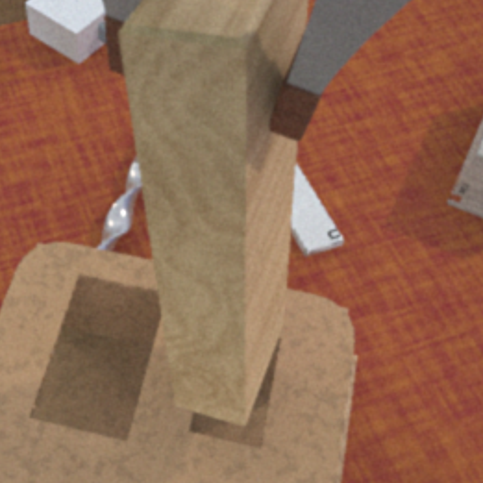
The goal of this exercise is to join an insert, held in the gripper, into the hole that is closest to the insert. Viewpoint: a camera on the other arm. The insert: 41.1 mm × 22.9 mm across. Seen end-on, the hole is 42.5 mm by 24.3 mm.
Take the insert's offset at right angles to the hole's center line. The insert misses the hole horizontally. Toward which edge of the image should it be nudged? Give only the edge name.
right
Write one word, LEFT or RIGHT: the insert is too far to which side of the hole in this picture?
LEFT
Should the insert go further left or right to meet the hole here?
right
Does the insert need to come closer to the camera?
No.
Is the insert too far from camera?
No
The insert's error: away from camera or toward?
Toward the camera.
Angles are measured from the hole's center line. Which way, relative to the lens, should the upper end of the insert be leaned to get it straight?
Toward the lens
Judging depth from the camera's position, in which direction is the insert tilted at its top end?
Away from the camera's position
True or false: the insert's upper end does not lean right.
true
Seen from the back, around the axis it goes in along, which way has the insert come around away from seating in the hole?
Clockwise
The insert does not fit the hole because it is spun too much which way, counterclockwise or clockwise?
clockwise
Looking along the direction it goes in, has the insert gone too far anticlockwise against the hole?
No
